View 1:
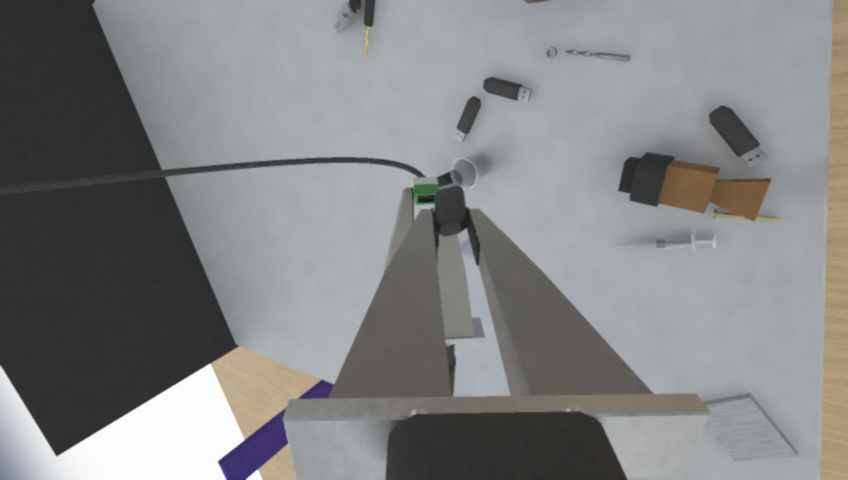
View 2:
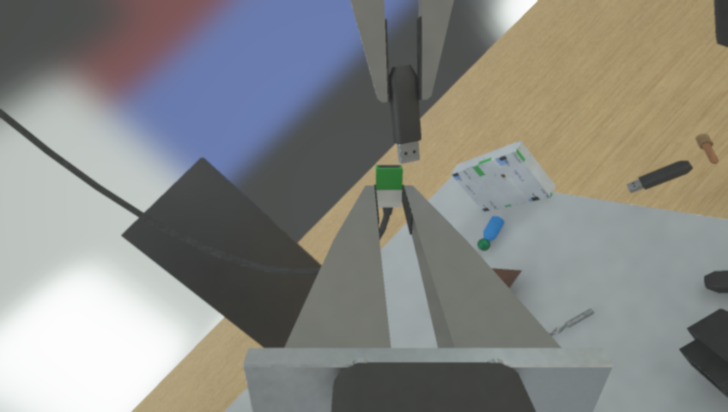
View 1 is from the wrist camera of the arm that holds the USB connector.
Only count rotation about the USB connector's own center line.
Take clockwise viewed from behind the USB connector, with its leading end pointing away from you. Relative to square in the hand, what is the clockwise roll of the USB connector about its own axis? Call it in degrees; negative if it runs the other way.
-17
